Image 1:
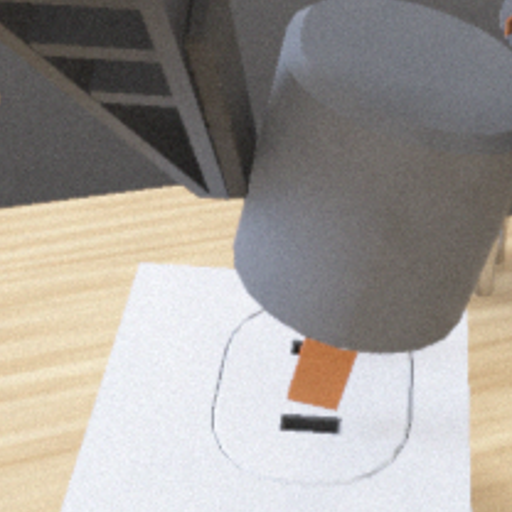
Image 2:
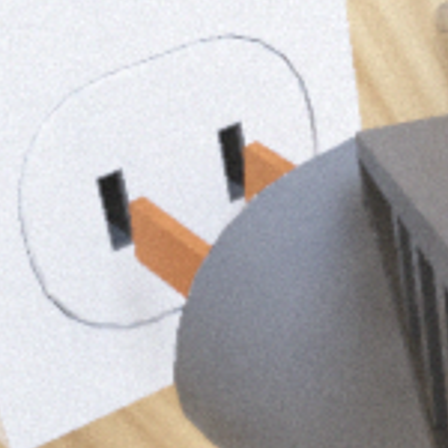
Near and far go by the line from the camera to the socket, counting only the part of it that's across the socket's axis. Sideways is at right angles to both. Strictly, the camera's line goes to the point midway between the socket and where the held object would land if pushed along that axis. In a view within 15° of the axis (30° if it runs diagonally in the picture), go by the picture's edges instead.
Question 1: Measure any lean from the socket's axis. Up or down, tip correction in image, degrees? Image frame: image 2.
Down 4°
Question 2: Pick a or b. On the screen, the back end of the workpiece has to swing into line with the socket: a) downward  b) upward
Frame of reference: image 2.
b
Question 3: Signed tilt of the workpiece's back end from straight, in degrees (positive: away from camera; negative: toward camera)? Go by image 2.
+14°
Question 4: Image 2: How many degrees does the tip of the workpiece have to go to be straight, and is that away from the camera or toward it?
14°, away from the camera
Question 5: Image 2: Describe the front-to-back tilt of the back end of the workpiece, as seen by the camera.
Leaning away from the camera
